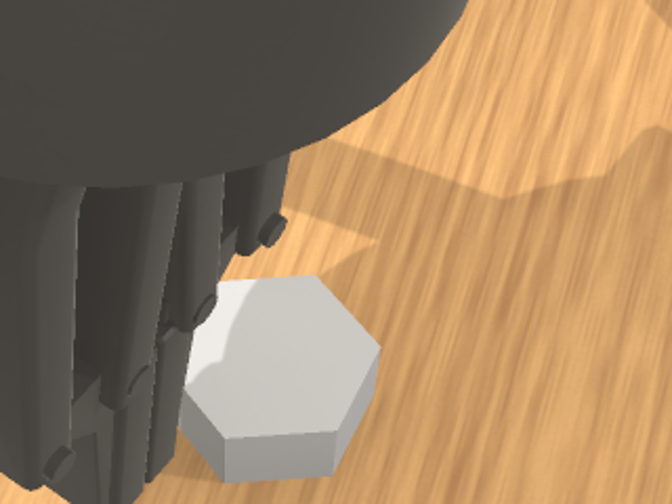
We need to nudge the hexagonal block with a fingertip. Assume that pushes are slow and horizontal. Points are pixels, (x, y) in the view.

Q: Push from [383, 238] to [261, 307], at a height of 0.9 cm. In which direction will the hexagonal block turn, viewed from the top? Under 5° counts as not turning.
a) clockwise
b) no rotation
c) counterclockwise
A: c

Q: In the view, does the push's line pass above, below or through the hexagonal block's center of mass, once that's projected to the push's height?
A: Above it

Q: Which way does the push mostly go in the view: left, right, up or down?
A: left
